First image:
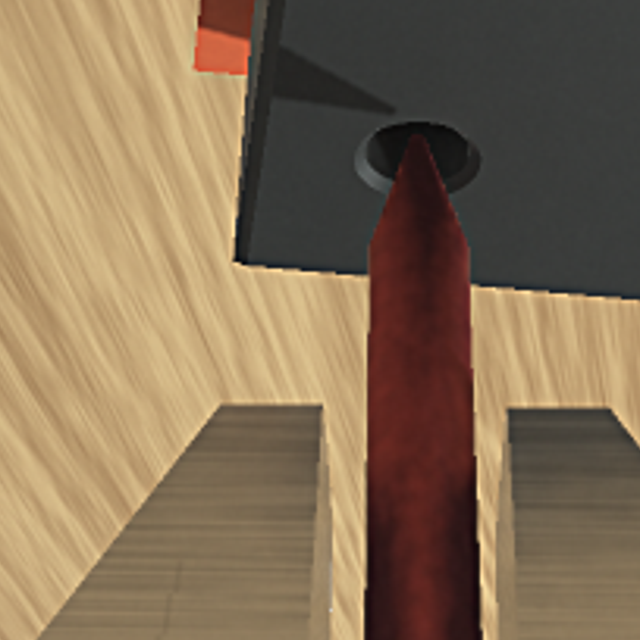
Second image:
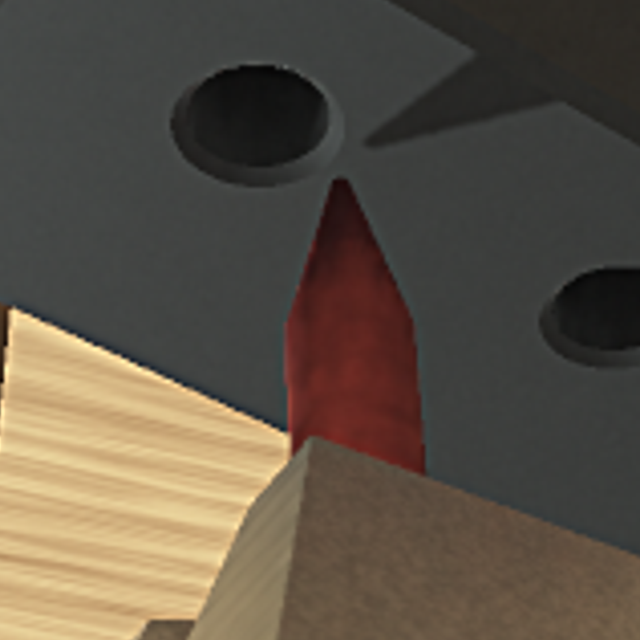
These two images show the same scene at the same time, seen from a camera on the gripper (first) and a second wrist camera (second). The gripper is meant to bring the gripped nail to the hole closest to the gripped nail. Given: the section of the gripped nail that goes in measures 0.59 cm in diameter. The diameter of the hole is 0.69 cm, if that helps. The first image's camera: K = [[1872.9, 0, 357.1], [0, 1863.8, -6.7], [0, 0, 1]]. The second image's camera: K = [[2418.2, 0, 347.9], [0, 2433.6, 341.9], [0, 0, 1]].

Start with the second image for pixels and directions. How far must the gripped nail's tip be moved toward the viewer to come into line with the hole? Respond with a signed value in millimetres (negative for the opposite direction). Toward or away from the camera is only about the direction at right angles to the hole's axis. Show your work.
The second image: leading end at [340, 183], hole at [257, 127]
The first image: leading end at [417, 138], hole at [417, 161]
Let g be the gap along the axis, d the offset away from the second image's camera, and s the offset to the right in the second image
s ≈ 4.0 mm
In the second image it looks 2.5 mm out along the axis: 0.71 g + 0.7 d - 0.02 s = 2.5
In the first image it looks -1.4 mm out along the axis: 0.79 g - 0.28 d - 0.54 s = -1.4
Solving: g = 1.7 mm, d = 2.0 mm
Answer: 2.0
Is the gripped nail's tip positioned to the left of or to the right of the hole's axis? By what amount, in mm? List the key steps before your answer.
Leading end at [340, 183], hole at [257, 127]
Gap along the axis ≈ 1.6 mm
Pushed straight in, it lands at [340, 158]
Its miss has a component of 83.1 px to the right
Scale that way ≈ 20.87 px/mm
Offset = 83.1 / 20.87 = 4.0 mm
Answer: Right, 4.0 mm
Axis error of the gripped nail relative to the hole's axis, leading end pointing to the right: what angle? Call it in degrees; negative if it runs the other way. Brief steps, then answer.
Leading end at [340, 183]
10 mm back along its center line: [350, 350]
If it were straight, that would be at [340, 345]
The difference has a component of 10.5 px to the right
At about 22.09 px/mm, that's 10.5 / 22.09 = 0.5 mm
Its rear end leans asin(0.5 / 10) = 3° that way, so its leading end points to the left
Answer: -3
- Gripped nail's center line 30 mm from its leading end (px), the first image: [422, 573]
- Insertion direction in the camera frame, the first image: [0.02, -0.73, 0.68]
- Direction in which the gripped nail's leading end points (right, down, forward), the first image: [0.01, -0.69, 0.72]
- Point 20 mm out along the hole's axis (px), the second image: [247, 467]
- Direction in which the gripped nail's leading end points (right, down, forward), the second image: [-0.05, -0.79, 0.61]
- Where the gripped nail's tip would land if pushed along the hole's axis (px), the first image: [417, 118]
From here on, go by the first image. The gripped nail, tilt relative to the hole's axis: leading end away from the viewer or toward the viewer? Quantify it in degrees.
Away, 3 degrees
